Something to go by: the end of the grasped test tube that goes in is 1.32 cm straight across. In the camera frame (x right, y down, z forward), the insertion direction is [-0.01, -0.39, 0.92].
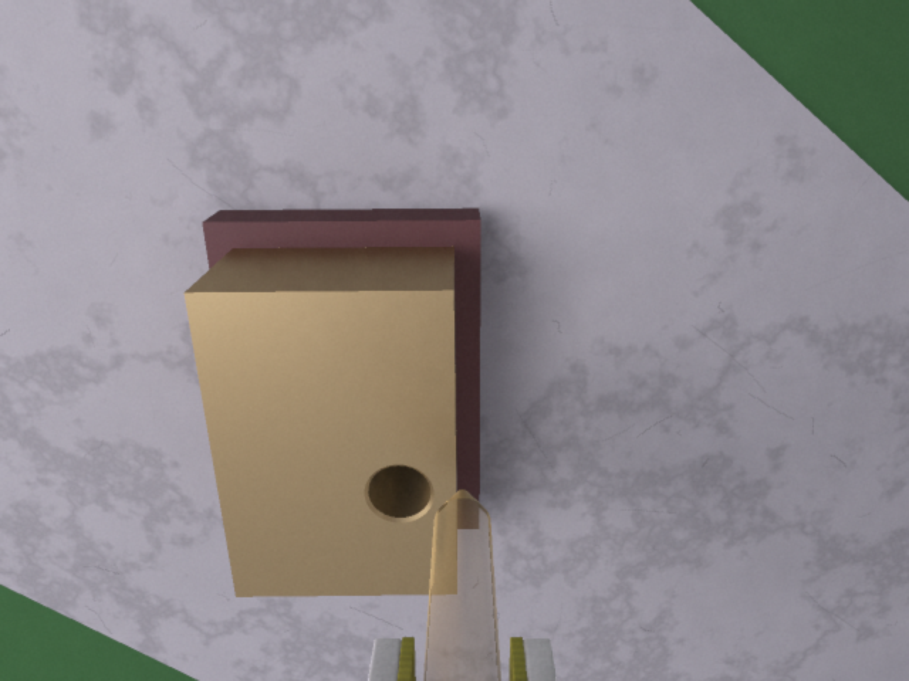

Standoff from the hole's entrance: 6.7 mm
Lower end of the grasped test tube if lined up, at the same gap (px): (397, 510)
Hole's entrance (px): (399, 494)

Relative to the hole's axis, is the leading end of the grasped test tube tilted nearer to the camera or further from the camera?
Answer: Further

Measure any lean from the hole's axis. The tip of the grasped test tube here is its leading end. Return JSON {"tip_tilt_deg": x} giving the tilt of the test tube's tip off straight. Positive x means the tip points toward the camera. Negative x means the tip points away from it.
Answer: {"tip_tilt_deg": -4}
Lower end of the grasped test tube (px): (462, 495)

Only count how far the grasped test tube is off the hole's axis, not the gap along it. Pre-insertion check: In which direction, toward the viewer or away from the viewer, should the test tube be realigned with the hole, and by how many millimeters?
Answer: Away from the viewer, 5.3 mm

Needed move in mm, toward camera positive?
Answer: -5.3 mm
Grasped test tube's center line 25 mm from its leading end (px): (462, 558)

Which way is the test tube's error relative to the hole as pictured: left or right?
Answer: Right

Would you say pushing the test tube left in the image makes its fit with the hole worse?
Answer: No
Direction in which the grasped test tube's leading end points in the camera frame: [0.00, -0.32, 0.95]
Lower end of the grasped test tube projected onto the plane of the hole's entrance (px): (462, 480)

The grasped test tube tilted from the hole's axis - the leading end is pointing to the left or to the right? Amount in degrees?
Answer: 1° right
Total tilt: 4°
